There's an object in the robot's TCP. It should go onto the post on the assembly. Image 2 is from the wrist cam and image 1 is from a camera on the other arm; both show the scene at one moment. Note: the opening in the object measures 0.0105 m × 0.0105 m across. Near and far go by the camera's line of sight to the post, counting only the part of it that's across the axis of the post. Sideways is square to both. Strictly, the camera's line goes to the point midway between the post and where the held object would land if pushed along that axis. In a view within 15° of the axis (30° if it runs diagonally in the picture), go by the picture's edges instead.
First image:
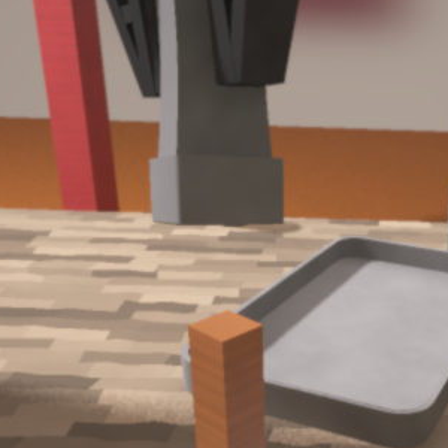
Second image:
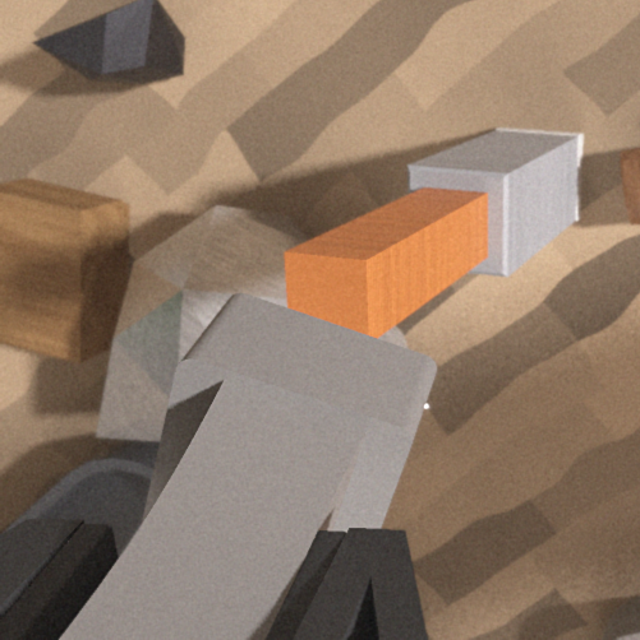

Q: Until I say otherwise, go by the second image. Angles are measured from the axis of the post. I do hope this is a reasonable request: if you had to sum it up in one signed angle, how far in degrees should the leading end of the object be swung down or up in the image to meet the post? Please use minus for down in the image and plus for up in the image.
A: -15.3°

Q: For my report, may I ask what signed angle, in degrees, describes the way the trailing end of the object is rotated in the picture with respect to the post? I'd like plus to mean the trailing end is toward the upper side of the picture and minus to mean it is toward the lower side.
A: -15.3°

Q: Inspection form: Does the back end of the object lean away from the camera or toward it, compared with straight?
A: The back end leans 2.4° toward the camera.

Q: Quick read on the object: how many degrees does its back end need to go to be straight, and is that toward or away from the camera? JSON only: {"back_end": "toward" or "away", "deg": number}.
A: {"back_end": "away", "deg": 2.4}

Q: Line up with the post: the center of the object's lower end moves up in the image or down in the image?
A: up

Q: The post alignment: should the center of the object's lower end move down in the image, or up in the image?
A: up

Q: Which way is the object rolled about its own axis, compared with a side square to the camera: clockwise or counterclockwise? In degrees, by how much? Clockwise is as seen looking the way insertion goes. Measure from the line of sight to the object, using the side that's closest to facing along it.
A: counterclockwise, 8.0°

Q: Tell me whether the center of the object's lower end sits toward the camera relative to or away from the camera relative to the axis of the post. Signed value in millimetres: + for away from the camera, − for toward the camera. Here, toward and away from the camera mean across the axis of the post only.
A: -2.7

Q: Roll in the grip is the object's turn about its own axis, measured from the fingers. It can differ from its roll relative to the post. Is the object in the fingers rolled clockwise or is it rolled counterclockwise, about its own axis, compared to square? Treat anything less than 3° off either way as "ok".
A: clockwise

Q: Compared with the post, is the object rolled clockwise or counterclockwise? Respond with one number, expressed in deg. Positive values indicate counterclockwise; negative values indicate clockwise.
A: -20.5

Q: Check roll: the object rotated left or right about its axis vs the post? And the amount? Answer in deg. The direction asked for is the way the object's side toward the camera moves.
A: right, 20.5°

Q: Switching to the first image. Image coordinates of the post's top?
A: [225, 325]

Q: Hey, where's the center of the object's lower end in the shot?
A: [216, 223]

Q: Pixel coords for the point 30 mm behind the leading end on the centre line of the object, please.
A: [212, 55]

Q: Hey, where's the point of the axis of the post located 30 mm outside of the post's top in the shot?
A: [217, 164]

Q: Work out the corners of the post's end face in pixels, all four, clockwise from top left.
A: [187, 325], [228, 309], [262, 324], [222, 342]

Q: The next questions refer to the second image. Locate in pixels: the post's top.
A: [326, 298]

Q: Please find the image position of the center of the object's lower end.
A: [313, 406]

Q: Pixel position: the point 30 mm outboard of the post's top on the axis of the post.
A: [155, 399]

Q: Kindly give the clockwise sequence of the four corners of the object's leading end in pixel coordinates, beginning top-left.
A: [231, 286], [441, 358], [385, 512], [191, 451]

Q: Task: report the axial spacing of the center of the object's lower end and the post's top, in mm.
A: 17.0 mm

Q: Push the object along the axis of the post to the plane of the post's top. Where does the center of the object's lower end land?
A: [388, 348]

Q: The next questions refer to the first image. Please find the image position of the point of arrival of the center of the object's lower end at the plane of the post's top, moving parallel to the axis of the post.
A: [220, 306]

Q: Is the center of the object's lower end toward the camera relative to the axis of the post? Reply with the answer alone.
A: no

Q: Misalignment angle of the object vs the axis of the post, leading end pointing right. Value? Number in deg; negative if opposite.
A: -1.4
